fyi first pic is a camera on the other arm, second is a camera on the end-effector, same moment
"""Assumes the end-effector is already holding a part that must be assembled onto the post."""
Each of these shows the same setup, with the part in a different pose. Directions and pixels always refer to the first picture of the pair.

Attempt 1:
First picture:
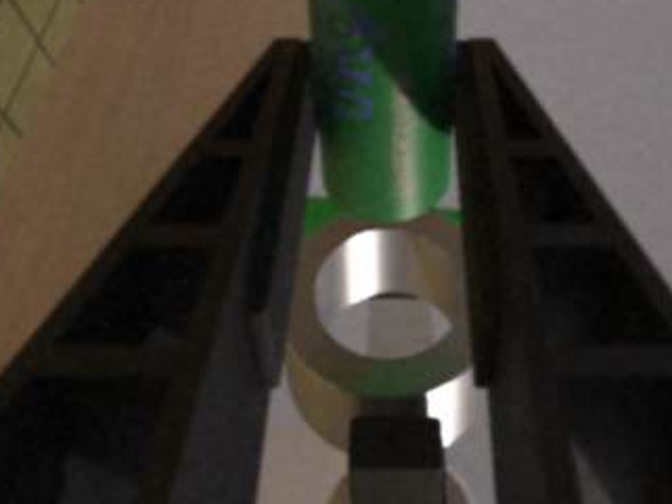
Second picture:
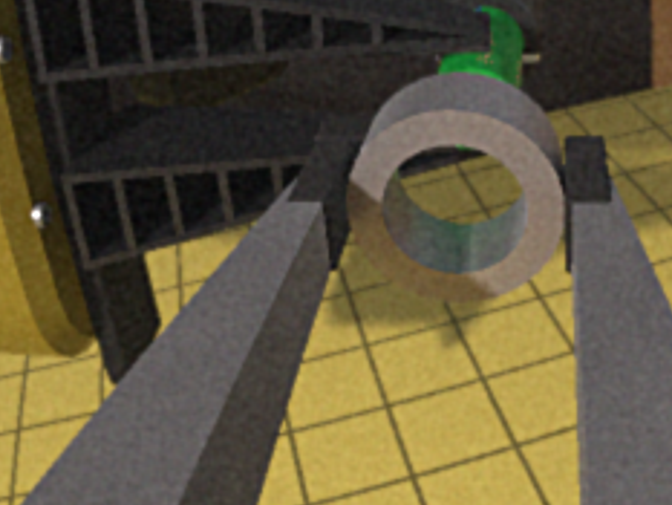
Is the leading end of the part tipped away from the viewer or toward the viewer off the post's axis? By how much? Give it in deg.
0°
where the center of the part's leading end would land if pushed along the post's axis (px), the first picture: (386, 172)

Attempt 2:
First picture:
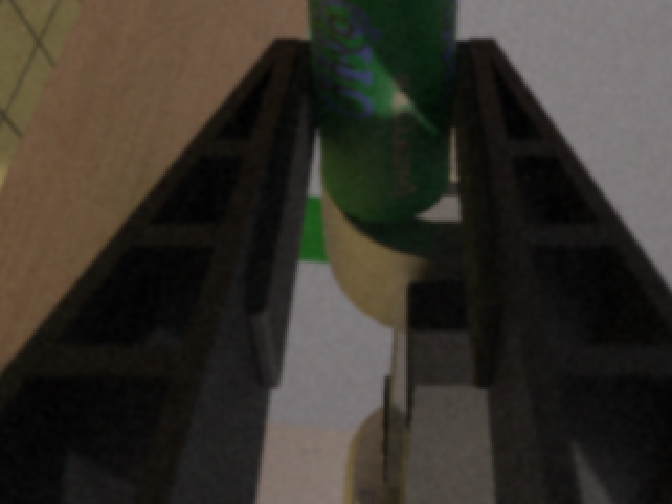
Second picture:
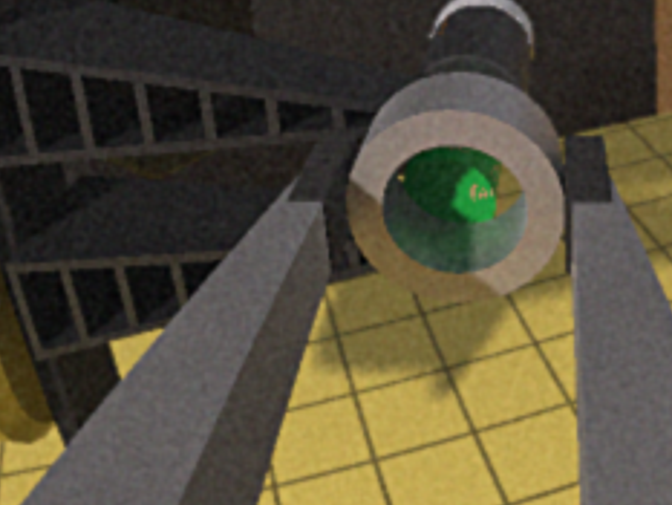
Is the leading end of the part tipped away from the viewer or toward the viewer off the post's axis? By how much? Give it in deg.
0°
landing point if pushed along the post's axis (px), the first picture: (442, 155)

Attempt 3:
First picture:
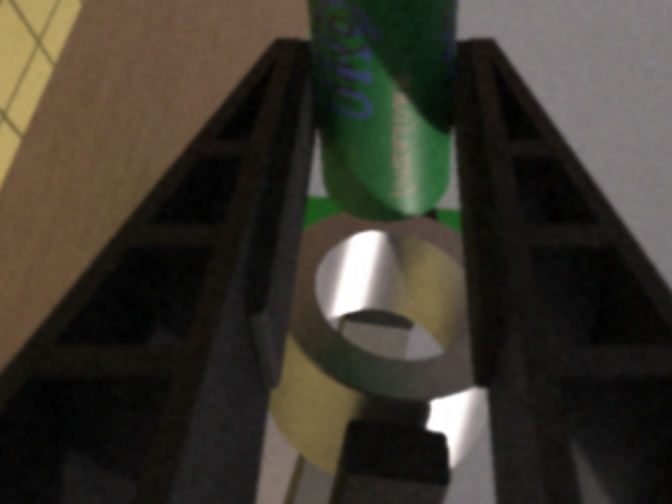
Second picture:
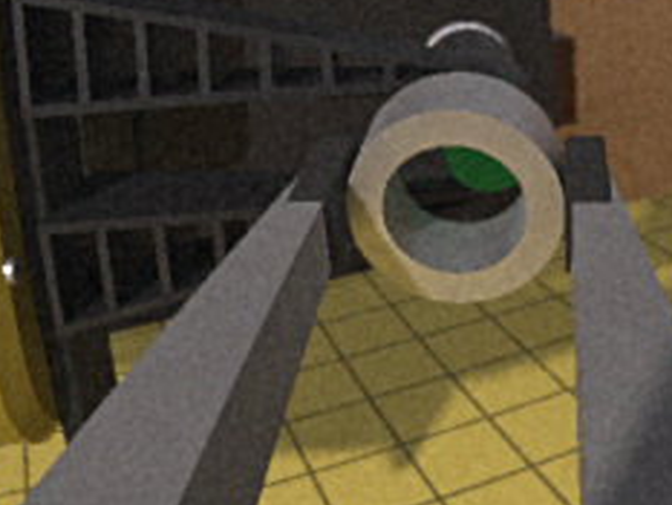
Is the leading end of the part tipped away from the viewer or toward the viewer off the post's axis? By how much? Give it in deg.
8° away
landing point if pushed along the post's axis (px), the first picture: (395, 205)

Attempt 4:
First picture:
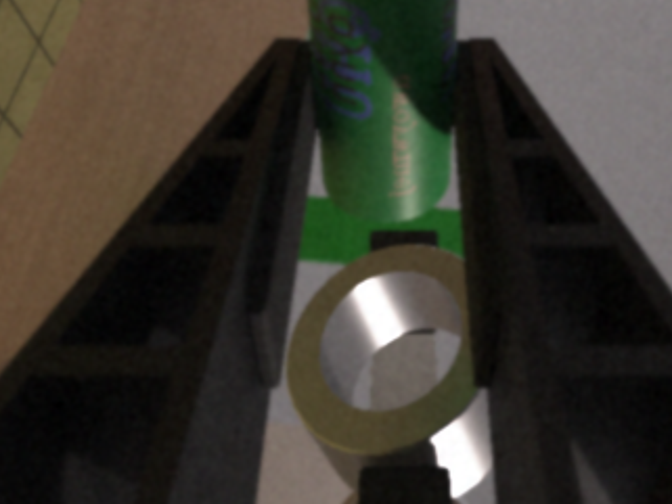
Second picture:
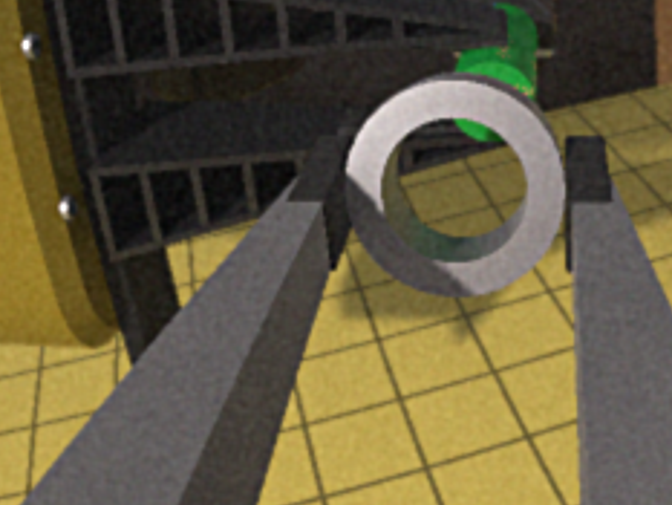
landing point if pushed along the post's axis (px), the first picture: (386, 190)

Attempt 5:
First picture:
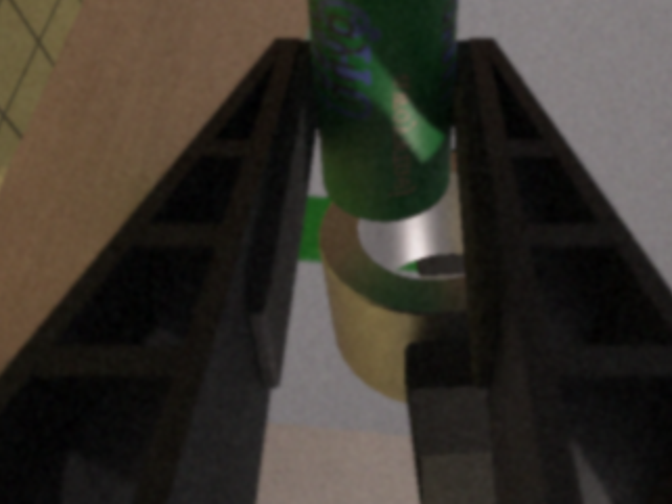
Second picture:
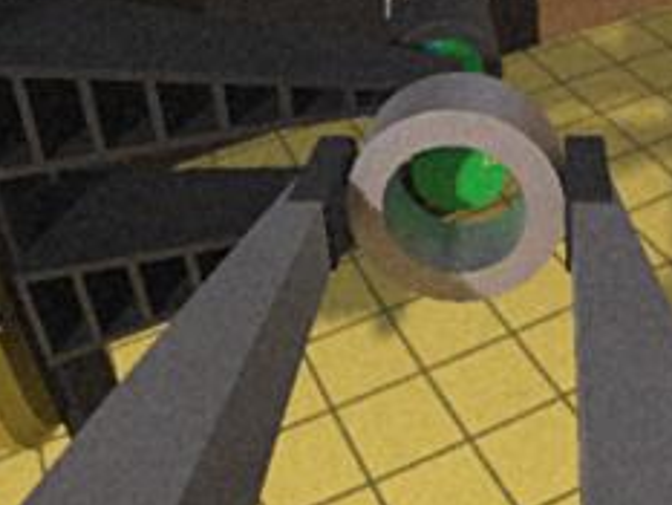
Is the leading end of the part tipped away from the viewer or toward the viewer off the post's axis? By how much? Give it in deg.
9° away
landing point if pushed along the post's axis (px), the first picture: (439, 171)
